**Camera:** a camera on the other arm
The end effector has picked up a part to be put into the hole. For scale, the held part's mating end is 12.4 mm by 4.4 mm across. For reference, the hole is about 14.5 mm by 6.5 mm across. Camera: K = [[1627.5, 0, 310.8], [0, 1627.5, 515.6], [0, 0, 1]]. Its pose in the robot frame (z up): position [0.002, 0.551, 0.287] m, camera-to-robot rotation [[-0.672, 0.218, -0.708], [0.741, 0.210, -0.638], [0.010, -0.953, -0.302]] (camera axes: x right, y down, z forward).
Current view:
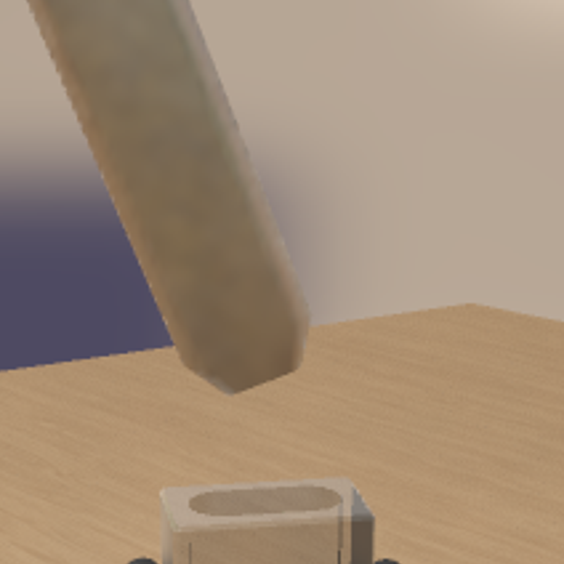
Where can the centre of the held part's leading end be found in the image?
(263, 378)

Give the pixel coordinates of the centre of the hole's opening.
(265, 500)

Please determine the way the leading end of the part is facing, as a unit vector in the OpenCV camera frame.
[0.35, 0.86, 0.38]

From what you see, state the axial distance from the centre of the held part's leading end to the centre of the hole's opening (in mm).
12

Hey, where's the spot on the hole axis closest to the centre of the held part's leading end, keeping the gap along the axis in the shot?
(266, 373)

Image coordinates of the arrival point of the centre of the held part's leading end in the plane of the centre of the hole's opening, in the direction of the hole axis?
(263, 506)

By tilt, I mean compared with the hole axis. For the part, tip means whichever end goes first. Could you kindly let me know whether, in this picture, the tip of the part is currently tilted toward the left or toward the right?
The tip is tilted toward the right.

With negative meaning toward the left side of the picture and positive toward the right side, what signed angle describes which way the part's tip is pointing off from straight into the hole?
+22°

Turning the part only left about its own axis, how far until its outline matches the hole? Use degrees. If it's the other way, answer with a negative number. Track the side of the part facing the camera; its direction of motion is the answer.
-8

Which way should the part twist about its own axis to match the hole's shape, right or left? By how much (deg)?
8° right

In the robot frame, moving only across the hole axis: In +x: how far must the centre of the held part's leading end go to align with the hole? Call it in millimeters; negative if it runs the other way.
-1

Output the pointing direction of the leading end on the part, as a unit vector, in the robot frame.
[-0.32, 0.20, -0.93]

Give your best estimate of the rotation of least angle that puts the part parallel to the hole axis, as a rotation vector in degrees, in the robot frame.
[-15, -16, 2]

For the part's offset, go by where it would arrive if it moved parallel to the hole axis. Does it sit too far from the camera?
No.

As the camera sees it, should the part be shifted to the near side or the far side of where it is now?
the far side
